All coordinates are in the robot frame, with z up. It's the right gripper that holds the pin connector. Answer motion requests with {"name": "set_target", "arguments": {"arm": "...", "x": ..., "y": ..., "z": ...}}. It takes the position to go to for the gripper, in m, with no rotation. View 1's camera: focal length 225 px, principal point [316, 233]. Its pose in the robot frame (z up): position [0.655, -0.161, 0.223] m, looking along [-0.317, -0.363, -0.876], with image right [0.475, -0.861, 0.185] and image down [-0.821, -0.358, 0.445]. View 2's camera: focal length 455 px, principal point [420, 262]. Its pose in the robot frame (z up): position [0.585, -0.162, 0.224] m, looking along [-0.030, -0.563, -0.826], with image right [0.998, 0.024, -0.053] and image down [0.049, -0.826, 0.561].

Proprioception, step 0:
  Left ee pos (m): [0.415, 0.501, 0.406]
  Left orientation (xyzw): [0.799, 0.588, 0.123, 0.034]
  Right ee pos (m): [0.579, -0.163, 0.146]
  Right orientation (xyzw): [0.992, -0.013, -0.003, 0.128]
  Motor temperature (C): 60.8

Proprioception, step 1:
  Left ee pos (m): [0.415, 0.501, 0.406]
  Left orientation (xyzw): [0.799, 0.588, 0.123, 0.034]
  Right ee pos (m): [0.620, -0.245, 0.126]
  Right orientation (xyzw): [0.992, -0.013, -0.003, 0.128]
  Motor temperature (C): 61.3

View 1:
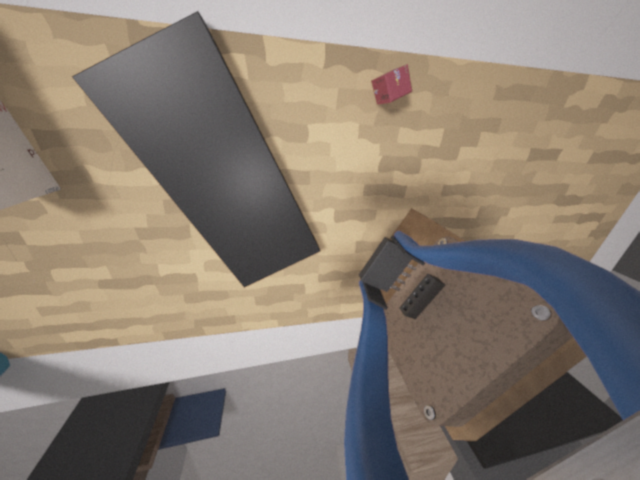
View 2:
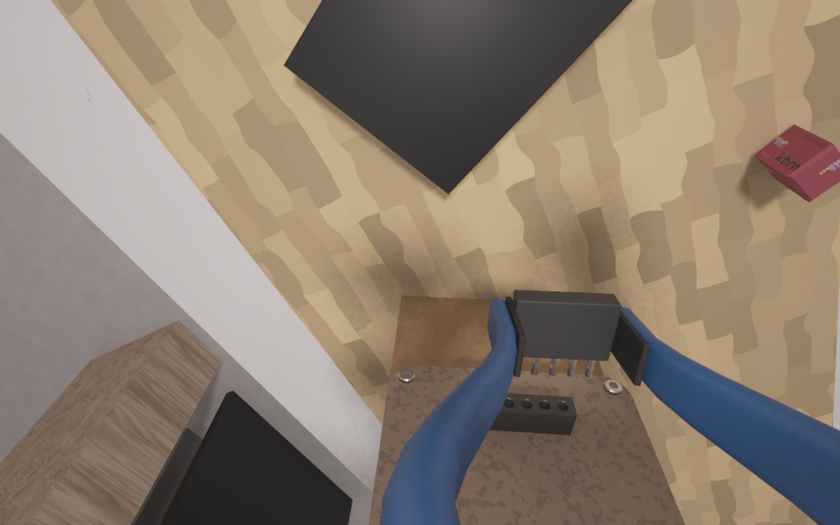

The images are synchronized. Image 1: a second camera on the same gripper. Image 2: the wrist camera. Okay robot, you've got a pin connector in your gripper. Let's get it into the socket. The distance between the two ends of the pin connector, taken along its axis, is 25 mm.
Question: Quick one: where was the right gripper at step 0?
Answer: [0.579, -0.163, 0.146]
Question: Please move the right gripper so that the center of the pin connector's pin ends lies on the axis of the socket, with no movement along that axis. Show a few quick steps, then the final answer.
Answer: Now at [0.620, -0.245, 0.126]
Move by [-0.007, 0.000, 0.006]
x: 0.620 - 0.007 = 0.613
y: -0.245 + 0.000 = -0.245
z: 0.126 + 0.006 = 0.132
Final answer: {"name": "set_target", "arguments": {"arm": "right", "x": 0.613, "y": -0.245, "z": 0.132}}
